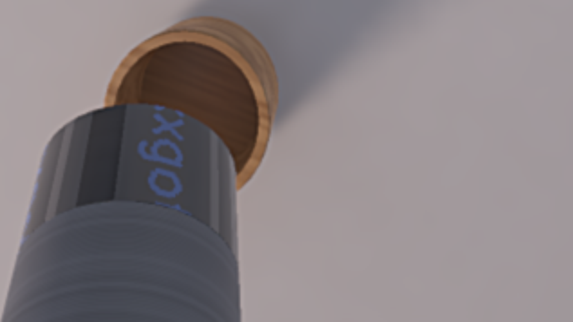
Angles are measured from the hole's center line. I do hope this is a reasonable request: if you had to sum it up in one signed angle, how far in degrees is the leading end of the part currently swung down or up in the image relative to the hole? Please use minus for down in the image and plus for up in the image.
+34°

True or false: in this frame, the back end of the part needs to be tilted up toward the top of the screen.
True

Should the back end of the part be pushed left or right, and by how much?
Left, 7°
